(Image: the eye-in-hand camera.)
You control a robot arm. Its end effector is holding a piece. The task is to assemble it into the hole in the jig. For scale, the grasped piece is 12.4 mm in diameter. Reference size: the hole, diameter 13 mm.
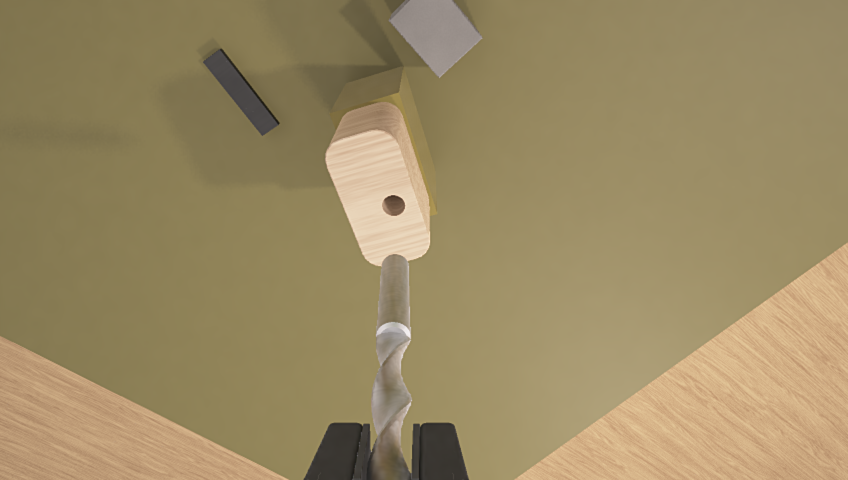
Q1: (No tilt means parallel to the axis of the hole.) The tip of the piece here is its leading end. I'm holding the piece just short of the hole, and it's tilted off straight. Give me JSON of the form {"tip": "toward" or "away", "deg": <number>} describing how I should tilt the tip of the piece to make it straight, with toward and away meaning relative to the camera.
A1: {"tip": "toward", "deg": 5}
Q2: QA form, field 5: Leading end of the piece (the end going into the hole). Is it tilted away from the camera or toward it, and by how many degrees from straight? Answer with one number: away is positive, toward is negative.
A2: 5°
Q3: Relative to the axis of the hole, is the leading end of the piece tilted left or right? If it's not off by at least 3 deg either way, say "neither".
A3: neither
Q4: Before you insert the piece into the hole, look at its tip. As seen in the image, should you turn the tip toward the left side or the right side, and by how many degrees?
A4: The right side, 2 degrees
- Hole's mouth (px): (393, 205)
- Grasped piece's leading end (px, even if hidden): (395, 265)
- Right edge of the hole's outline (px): (405, 206)
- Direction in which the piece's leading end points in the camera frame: [-0.04, -0.41, 0.91]
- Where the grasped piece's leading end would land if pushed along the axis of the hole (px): (400, 207)
